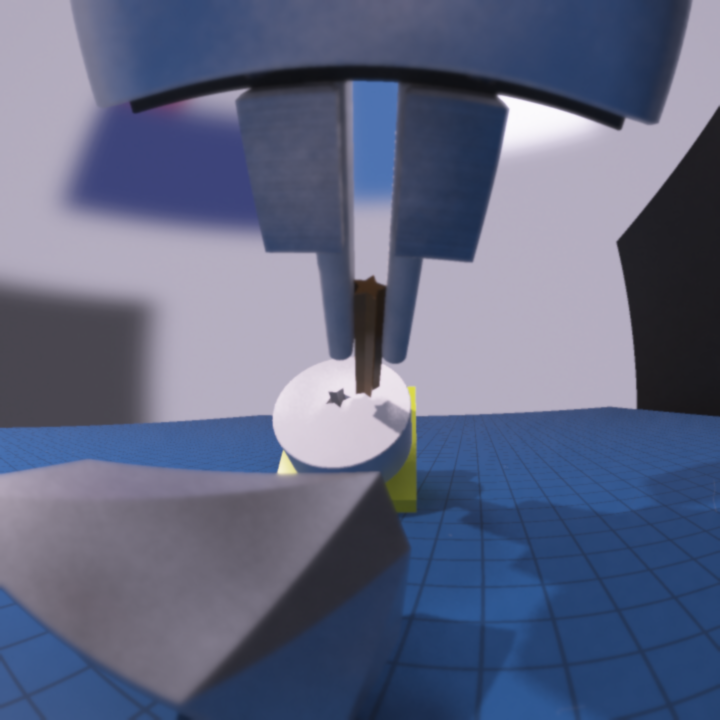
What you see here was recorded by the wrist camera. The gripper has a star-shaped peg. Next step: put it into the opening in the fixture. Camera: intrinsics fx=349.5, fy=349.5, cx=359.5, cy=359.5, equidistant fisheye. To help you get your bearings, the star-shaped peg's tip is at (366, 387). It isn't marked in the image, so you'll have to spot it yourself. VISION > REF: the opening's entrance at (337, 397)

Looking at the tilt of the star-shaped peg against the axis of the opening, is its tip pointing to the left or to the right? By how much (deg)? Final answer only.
left, 5°

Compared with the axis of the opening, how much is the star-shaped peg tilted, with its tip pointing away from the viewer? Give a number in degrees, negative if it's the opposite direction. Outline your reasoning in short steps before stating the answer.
Tip at (366, 387)
50 mm back along its center line: (368, 311)
If it were straight, that would be at (349, 294)
The difference has a component of 17.8 px toward the viewer
At about 1.62 px/mm, that's 17.8 / 1.62 = 11.0 mm
Its rear end leans asin(11.0 / 50) = 13° that way, so its tip points away from the viewer
Final answer: 13

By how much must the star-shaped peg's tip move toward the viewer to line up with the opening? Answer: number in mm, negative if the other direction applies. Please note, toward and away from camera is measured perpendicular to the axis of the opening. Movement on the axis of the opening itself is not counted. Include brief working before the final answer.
Tip at (366, 387), opening at (337, 397)
Gap along the axis ≈ 9.6 mm
Pushed straight in, it lands at (368, 401)
Its miss has a component of 10.6 px toward the viewer
Scale that way ≈ 1.59 px/mm
Offset = 10.6 / 1.59 = 6.7 mm
Final answer: -6.7
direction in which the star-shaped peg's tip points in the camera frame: [0.00, 0.57, 0.82]
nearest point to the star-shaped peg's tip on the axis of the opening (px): (333, 384)
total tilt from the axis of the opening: 14°
